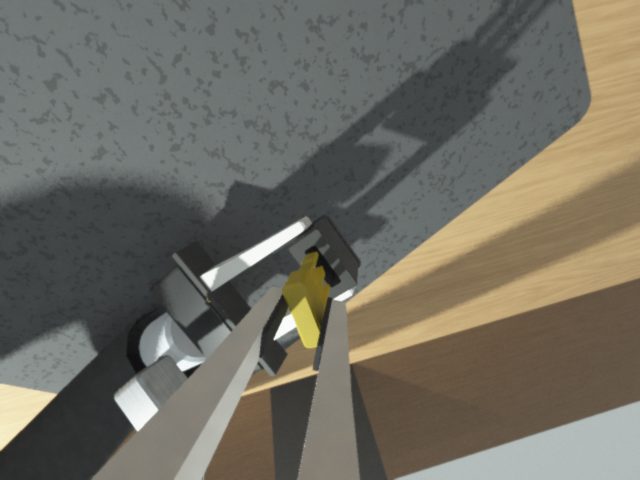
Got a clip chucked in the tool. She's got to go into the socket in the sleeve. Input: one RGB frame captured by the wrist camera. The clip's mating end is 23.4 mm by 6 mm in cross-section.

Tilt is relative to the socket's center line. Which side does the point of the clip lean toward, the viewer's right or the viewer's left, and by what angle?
The viewer's left, 2°
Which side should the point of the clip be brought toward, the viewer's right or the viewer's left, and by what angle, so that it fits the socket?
The viewer's right, 2°
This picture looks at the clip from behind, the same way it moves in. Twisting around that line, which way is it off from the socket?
Clockwise.
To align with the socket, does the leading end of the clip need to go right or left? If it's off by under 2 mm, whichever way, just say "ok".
ok
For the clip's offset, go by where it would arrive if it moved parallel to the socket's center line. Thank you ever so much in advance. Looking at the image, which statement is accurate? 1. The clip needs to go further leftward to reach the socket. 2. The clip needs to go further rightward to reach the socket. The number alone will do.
2
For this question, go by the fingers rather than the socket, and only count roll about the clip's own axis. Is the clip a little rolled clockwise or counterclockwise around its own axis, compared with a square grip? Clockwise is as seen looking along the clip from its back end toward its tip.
Counterclockwise
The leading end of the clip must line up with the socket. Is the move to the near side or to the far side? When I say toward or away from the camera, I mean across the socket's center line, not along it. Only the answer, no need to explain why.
Near side
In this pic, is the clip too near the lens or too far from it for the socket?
Too far
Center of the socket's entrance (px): (322, 266)
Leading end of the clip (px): (318, 271)
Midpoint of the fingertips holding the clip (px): (307, 303)
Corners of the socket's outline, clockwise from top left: (303, 251), (314, 244), (342, 281), (330, 288)
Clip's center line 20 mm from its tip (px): (313, 288)
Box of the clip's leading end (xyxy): [306, 251, 330, 290]
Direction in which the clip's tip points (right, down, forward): [0.11, -0.28, 0.95]
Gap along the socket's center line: 3.1 mm
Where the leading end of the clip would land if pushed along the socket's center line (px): (319, 269)
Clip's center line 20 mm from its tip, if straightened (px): (311, 287)
